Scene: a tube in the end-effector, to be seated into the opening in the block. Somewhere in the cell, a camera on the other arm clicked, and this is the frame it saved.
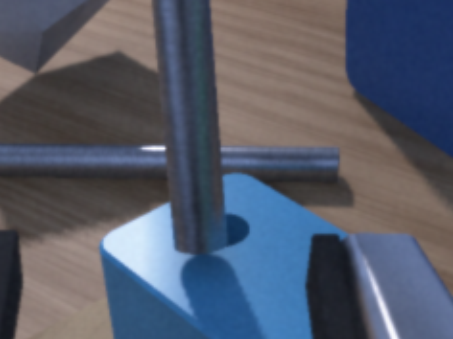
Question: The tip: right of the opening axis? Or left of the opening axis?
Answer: left
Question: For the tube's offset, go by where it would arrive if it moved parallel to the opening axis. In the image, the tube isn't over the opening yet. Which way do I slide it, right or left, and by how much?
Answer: Right, 2.4 mm
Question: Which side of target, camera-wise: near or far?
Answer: Near.
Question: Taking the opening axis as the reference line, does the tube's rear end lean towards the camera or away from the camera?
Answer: away
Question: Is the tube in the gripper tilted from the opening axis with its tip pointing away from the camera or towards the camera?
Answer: towards
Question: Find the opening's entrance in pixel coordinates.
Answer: [220, 230]
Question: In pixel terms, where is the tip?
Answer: [200, 245]
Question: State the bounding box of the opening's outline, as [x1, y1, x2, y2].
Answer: [191, 213, 249, 247]
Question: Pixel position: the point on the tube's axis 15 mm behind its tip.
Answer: [190, 115]
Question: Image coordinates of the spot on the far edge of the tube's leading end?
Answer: [200, 236]
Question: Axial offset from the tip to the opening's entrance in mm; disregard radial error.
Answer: 2.1 mm
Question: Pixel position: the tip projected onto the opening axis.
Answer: [219, 215]
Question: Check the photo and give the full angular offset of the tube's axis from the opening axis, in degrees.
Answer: 17
